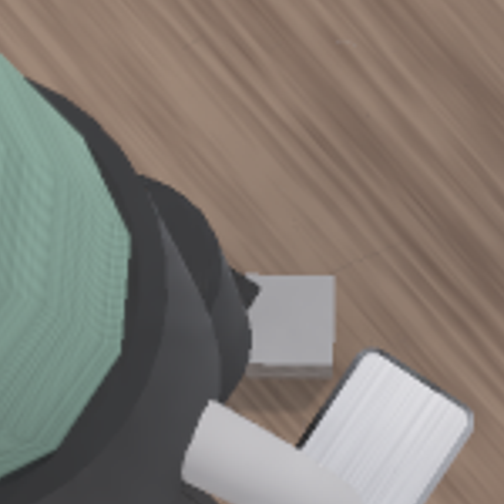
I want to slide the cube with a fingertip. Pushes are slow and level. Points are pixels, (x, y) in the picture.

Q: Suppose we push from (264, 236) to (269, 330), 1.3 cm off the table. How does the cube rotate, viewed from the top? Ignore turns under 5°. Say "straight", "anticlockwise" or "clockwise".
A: anticlockwise
